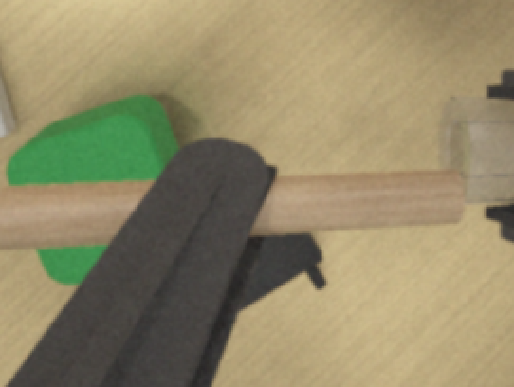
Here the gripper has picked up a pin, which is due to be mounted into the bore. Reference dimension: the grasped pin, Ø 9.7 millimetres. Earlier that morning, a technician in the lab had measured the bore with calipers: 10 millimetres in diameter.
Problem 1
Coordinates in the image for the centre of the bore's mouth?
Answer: [453, 150]

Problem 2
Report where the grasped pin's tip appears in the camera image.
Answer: [455, 196]

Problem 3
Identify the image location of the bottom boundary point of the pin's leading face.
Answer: [456, 223]

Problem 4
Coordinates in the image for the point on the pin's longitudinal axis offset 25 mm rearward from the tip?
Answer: [316, 202]

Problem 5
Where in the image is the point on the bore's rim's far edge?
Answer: [445, 151]

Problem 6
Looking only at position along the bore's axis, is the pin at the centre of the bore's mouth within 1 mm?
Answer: Yes

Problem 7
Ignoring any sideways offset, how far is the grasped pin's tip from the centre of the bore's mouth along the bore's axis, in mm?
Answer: 0 mm

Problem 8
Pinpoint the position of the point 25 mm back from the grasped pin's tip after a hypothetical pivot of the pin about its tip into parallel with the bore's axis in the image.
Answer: [316, 202]

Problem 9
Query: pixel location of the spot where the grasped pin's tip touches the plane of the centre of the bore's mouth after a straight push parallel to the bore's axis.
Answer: [457, 195]

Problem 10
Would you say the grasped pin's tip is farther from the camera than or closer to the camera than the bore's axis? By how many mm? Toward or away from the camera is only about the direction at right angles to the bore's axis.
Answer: 1 mm closer
